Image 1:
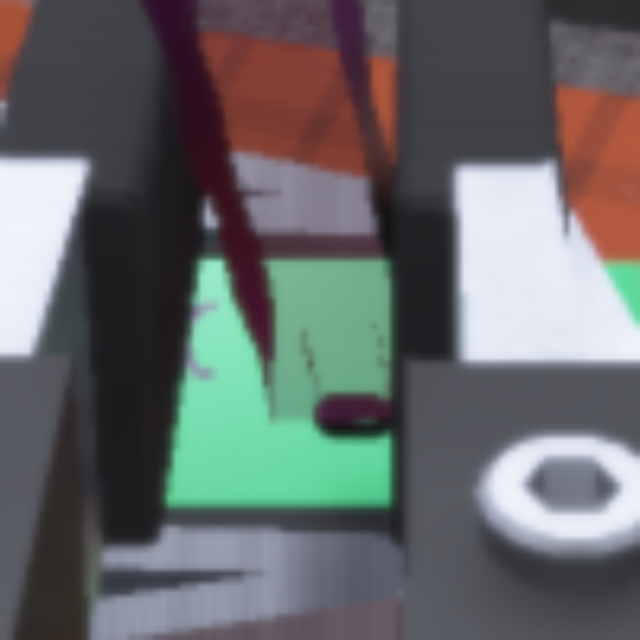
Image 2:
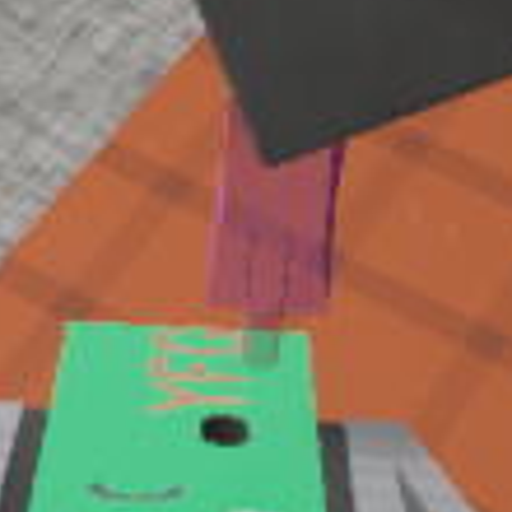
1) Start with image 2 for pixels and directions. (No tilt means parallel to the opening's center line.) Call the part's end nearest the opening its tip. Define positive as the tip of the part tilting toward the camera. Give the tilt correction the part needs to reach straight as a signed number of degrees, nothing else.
6.0

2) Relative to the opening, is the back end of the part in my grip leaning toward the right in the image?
Yes

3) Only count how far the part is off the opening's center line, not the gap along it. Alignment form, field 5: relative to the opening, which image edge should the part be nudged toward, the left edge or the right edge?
Left edge

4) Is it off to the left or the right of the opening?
right

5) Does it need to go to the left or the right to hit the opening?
left
